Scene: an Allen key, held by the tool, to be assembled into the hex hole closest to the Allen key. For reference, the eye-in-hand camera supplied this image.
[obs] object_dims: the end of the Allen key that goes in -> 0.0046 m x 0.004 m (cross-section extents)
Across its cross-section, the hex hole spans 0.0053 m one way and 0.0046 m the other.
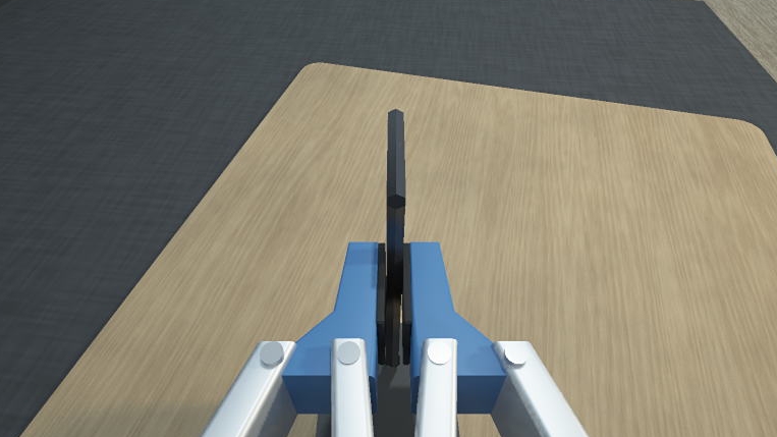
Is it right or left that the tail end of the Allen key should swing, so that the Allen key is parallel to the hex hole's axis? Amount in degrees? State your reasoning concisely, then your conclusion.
Bottom at (392, 361)
50 mm back along its center line: (394, 271)
If it were straight, that would be at (391, 273)
The difference has a component of 2.7 px right
At about 3.99 px/mm, that's 2.7 / 3.99 = 0.7 mm
Its tail end leans asin(0.7 / 50) = 1° that way, so its bottom points left
Final answer: 1° left
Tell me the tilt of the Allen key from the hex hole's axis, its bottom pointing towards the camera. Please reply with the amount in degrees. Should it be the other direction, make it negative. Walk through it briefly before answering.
If it were straight, the Allen key would be seen about 24° from end-on
It's seen about 24° from end-on
Its tail end leans 24 - 24 = 0°
Final answer: 0
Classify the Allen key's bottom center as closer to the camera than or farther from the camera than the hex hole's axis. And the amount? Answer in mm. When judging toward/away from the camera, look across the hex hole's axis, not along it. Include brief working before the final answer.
Bottom at (392, 361), hex hole at (392, 360)
Gap along the axis ≈ 2.2 mm
Pushed straight in, it lands at (392, 363)
Its miss has a component of 3.7 px closer to the camera
Scale that way ≈ 3.01 px/mm
Offset = 3.7 / 3.01 = 1.2 mm
Final answer: 1.2 mm closer
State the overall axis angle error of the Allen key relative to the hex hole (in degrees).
1
